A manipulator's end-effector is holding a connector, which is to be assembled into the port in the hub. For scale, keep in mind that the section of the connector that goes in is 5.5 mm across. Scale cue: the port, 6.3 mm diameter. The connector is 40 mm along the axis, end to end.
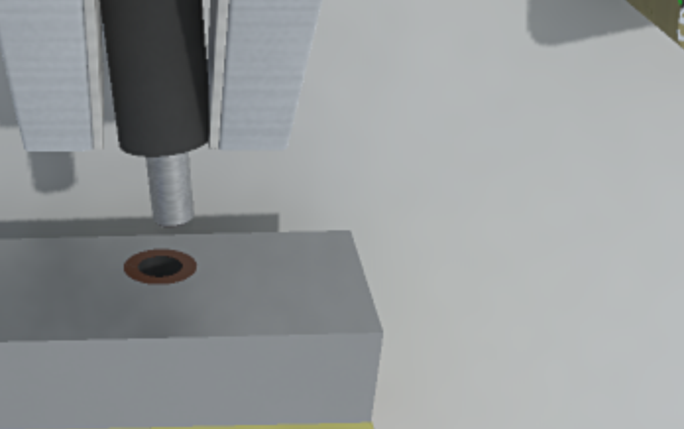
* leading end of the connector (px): [174, 222]
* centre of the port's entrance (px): [160, 266]
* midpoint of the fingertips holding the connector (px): [155, 114]
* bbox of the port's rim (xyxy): [138, 256, 182, 277]
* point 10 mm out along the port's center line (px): [158, 198]
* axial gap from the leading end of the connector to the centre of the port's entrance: 8.4 mm
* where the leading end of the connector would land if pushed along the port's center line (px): [174, 279]
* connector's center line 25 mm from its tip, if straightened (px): [171, 20]
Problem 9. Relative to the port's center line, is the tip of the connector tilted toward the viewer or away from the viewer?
toward
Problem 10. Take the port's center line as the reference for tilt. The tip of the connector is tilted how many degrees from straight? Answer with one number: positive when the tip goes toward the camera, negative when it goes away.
+2°
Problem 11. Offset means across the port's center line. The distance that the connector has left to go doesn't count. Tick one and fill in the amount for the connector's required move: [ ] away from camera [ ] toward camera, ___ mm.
Away from camera, 3.8 mm
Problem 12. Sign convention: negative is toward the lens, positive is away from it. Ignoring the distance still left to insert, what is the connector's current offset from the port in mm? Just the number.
-3.8
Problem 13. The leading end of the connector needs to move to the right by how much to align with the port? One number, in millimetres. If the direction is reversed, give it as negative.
-2.0
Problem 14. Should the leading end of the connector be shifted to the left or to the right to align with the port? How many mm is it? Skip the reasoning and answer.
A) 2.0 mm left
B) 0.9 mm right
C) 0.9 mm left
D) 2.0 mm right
A
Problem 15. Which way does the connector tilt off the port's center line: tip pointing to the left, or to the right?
right
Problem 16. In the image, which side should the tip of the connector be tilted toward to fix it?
Left
